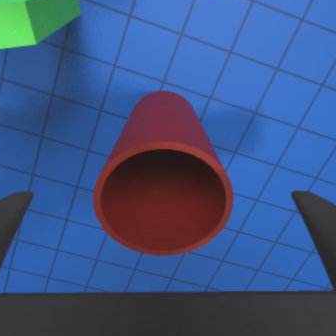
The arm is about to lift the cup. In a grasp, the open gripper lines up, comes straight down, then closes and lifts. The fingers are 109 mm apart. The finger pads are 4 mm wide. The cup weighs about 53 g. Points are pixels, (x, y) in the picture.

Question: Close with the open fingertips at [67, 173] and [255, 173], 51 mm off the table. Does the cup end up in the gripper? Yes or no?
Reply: Yes
